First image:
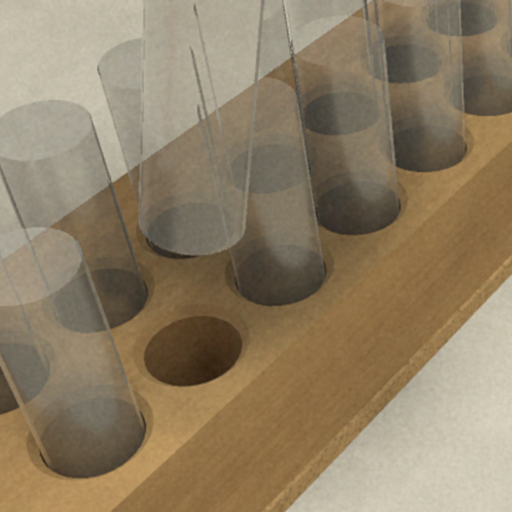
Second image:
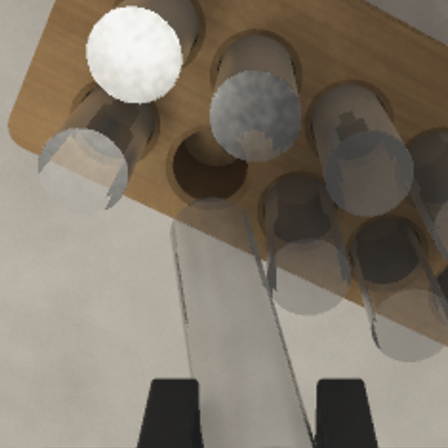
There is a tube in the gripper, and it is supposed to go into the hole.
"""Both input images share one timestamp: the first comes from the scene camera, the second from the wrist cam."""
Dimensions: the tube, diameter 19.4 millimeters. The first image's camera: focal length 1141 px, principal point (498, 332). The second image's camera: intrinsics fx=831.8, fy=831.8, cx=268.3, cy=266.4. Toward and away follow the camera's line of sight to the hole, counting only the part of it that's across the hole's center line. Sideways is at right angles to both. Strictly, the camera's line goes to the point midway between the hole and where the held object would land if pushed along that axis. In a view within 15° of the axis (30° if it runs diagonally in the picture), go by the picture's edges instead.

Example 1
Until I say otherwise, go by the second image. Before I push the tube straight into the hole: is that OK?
Not yet. Swing the tube's tail end 11° left and 9° to the near side, pivoting on its tip. Shift the tube 2.7 mm left and 5.6 mm to the near side. Then push it straight in.
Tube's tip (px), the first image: (192, 228)
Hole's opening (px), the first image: (191, 344)
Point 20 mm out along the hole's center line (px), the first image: (171, 273)
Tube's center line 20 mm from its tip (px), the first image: (197, 135)
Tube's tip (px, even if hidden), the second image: (210, 230)
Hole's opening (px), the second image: (209, 168)
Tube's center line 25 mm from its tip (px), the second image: (223, 292)
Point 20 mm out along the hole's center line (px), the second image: (205, 192)
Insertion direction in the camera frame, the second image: [-0.01, -0.40, 0.91]
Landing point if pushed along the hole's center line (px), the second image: (216, 189)
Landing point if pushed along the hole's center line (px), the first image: (221, 340)
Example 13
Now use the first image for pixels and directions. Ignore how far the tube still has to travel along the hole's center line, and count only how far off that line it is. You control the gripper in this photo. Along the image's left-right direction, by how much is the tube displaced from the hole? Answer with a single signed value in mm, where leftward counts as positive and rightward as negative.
-6.0 mm
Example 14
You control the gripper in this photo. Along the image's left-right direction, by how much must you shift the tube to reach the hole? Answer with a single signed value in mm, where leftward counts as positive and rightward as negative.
+6.0 mm
